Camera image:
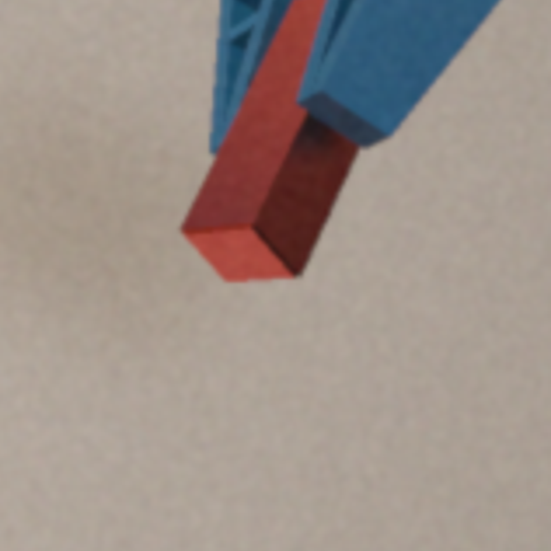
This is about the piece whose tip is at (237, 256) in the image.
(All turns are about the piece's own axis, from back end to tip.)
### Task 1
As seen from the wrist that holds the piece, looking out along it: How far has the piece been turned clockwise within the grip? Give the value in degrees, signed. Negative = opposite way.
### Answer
-19
